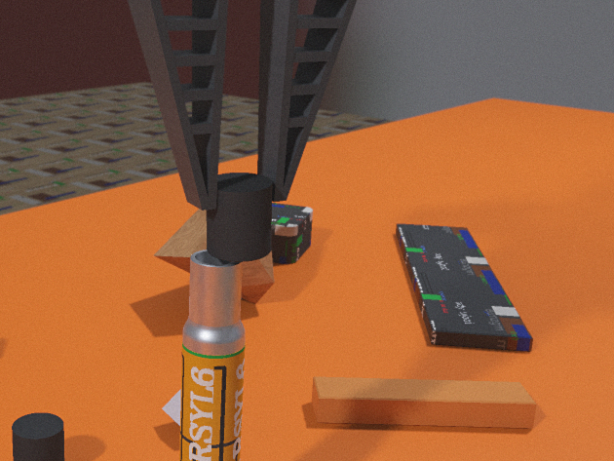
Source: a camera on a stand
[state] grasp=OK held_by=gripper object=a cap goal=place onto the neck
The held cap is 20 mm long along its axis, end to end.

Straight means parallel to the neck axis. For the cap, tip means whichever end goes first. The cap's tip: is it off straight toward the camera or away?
Away, by 3°.
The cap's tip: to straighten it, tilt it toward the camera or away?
Toward, by 3°.
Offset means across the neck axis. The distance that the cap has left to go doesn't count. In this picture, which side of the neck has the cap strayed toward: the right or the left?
It has strayed toward the right.
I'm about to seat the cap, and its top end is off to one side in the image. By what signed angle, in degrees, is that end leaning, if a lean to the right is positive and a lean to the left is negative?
-2°
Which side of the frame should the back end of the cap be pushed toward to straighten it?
Right
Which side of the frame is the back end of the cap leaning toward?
Left
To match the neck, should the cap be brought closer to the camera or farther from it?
Closer
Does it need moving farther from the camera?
No.
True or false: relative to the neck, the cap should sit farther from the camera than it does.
False
